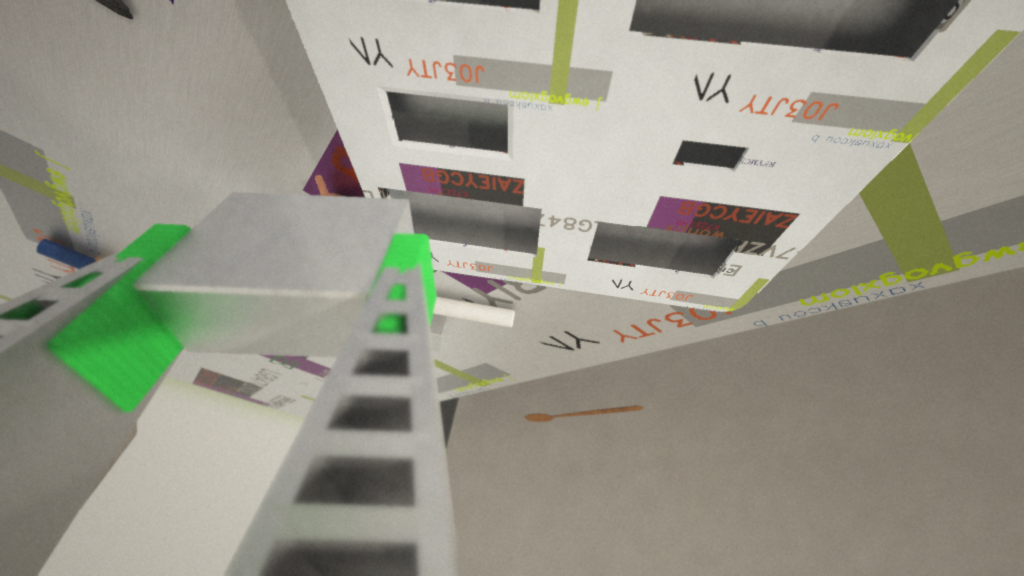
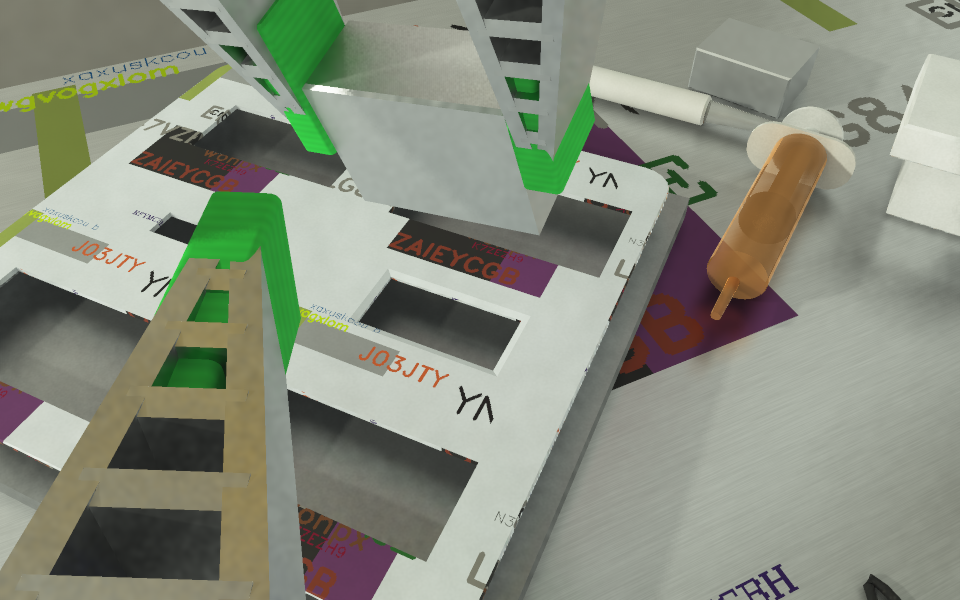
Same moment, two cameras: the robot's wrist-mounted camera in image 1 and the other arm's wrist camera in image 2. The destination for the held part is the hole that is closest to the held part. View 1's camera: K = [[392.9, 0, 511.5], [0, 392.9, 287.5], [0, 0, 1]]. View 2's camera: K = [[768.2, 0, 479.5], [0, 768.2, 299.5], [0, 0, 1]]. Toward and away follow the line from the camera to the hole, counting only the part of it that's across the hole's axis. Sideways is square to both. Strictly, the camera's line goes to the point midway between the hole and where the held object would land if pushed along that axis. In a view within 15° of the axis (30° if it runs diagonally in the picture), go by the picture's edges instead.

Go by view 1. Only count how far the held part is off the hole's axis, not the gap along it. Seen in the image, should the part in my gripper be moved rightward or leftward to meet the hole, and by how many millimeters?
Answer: Rightward, 16.4 mm

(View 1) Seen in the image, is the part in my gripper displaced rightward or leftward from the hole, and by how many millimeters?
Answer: Leftward, 16.4 mm

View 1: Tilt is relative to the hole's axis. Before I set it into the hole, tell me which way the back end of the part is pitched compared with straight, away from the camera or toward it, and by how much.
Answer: Toward the camera by 17°

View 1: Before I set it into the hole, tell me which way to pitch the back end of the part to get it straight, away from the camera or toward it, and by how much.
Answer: Away from the camera by 17°

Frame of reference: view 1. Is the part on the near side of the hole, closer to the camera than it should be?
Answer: Yes

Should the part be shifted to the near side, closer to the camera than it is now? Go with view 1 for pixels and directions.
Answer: No

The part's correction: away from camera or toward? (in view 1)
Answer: Away from the camera.
